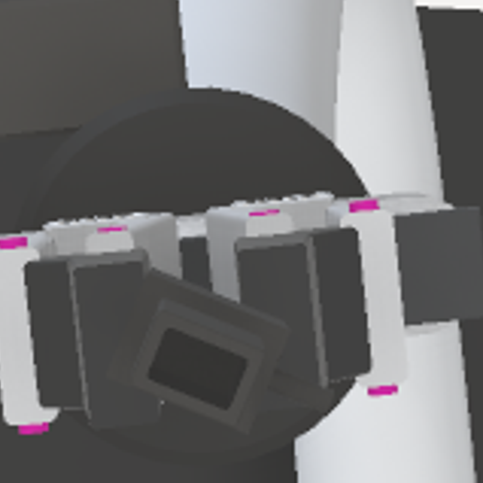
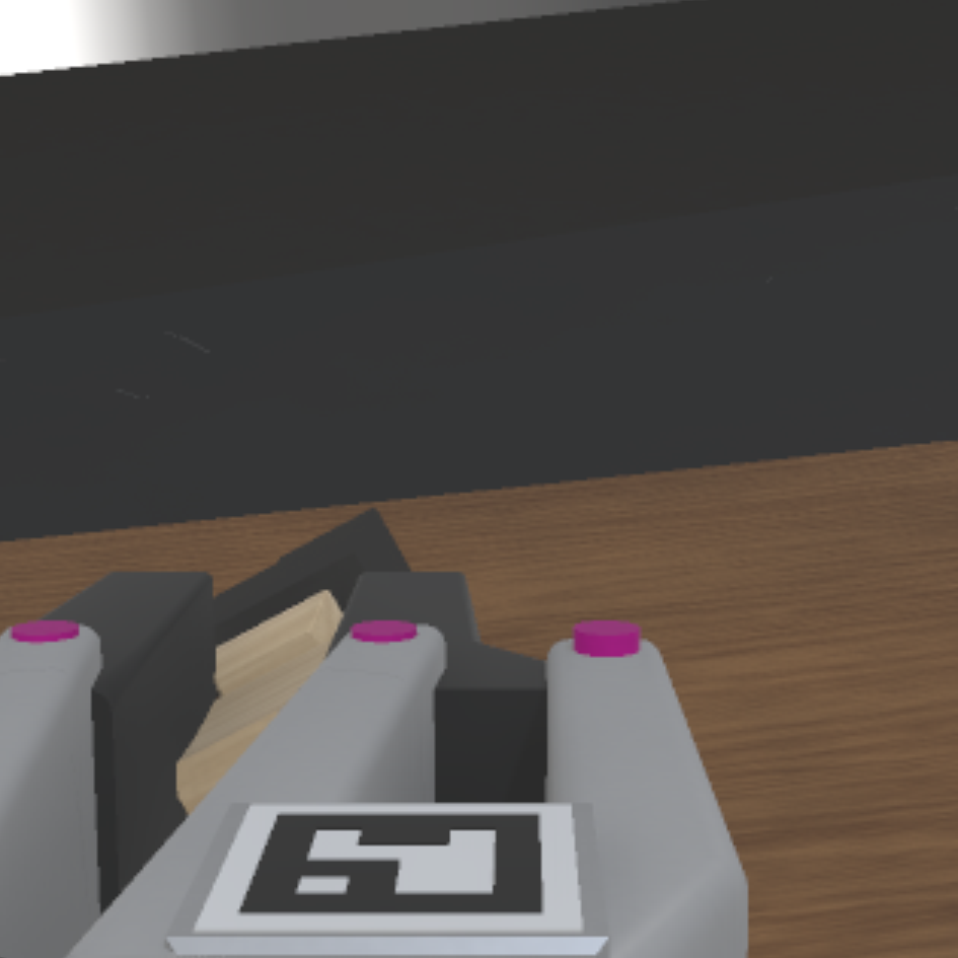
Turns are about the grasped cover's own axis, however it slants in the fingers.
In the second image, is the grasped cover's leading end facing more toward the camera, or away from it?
away

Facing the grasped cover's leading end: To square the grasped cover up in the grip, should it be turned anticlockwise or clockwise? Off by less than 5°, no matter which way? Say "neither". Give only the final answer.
anticlockwise

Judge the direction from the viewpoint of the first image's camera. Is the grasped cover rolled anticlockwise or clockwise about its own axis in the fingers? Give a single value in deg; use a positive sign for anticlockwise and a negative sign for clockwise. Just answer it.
-28

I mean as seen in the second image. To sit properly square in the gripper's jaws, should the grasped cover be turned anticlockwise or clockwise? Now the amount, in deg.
clockwise, 28°
